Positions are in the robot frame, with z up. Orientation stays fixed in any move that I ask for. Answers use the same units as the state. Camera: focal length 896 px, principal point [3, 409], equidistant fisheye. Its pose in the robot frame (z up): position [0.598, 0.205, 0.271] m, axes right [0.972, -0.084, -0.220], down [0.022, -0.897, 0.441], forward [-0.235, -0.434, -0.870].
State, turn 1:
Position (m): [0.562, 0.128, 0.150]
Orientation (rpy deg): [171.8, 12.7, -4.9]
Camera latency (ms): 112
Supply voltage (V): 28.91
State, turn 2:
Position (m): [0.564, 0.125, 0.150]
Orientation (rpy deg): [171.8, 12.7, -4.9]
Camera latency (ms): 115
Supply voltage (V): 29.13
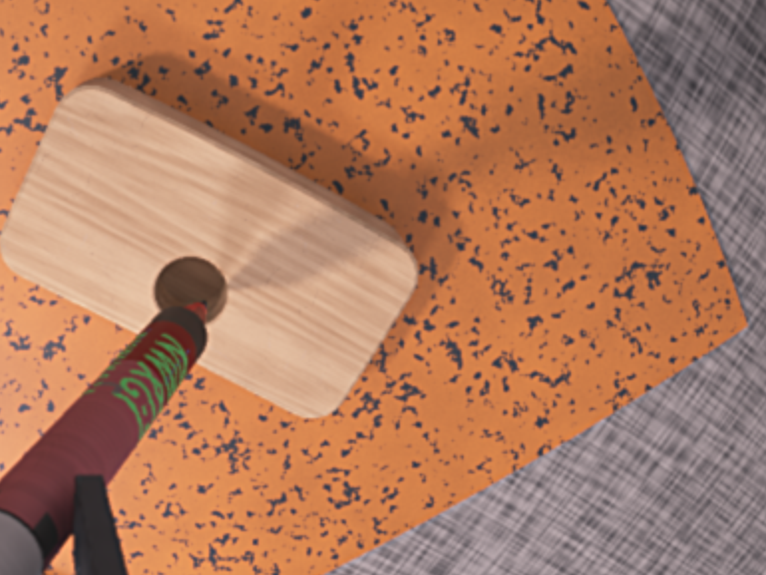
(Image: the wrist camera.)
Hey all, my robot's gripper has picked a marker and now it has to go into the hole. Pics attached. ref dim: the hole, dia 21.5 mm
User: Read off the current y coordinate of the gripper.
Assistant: 0.125
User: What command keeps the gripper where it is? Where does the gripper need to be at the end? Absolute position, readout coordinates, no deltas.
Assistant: [0.564, 0.125, 0.150]
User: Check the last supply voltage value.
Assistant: 29.13 V
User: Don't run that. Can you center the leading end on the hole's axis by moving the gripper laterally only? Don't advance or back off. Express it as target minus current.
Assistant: [-0.004, 0.001, 0.000]
